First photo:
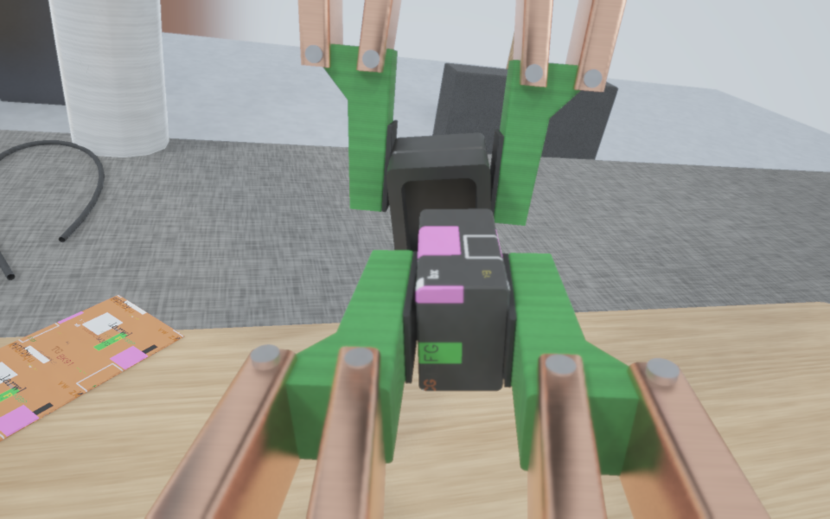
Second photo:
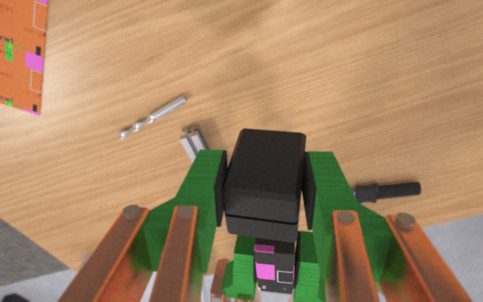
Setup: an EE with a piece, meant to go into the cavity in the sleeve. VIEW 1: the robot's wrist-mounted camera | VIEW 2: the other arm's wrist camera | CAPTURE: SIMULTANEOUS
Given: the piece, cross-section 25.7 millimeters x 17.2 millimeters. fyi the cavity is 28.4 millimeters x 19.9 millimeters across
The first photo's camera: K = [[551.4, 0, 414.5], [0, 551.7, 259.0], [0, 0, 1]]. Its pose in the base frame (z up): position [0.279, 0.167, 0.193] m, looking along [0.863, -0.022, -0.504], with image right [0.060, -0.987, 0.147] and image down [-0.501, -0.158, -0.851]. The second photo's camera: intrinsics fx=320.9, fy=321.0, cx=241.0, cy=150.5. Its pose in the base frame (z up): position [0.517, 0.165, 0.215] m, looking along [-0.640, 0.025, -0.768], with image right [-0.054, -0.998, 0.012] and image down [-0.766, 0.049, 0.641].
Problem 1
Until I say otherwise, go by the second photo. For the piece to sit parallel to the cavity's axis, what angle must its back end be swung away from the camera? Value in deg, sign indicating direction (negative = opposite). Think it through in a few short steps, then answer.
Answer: Leading end at [276, 227]
30 mm back along its center line: [277, 264]
If it were straight, that would be at [276, 262]
The difference has a component of 2.3 px closer to the camera
At about 1.82 px/mm, that's 2.3 / 1.82 = 1.3 mm
Its back end leans asin(1.3 / 30) = 2° that way, so its leading end points farther from the camera
So: 2
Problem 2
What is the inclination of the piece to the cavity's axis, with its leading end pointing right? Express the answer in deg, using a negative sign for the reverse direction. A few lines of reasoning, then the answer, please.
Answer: Leading end at [276, 227]
30 mm back along its center line: [277, 264]
If it were straight, that would be at [276, 262]
The difference has a component of 1.0 px right
At about 1.97 px/mm, that's 1.0 / 1.97 = 0.5 mm
Its back end leans asin(0.5 / 30) = 1° that way, so its leading end points left
So: -1
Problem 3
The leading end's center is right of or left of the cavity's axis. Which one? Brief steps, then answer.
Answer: Leading end at [276, 227], cavity at [267, 201]
Gap along the axis ≈ 16.6 mm
Pushed straight in, it lands at [276, 204]
Its miss has a component of 8.7 px right
Scale that way ≈ 2.41 px/mm
Offset = 8.7 / 2.41 = 3.6 mm
So: Right
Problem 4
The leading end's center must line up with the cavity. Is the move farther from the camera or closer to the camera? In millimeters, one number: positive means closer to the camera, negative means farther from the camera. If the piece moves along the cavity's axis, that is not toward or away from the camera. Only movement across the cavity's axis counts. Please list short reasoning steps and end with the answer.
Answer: The second photo: leading end at [276, 227], cavity at [267, 201]
The first photo: leading end at [455, 255], cavity at [441, 227]
Let g be the gap along the axis, d the offset away from the second photo's camera, and s the offset to the right in the second photo
s ≈ 3.6 mm
In the second photo it looks 11.6 mm out along the axis: 0.63 g - 0.78 d + 0.02 s = 11.6
In the first photo it looks 7.0 mm out along the axis: 0.48 g + 0.87 d + 0.07 s = 7.0
Solving: g = 16.6 mm, d = -1.4 mm
So: -1.4
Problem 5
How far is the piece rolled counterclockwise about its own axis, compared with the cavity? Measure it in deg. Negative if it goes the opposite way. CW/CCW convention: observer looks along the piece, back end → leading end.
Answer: -3
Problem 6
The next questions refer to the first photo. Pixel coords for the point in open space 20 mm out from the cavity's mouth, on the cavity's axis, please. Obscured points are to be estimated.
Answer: [440, 266]
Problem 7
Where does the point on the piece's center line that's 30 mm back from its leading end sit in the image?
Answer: [460, 329]
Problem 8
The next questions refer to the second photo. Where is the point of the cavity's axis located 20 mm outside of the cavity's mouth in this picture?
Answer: [268, 229]
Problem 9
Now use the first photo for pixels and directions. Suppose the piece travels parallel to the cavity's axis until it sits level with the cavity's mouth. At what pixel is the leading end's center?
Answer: [454, 223]
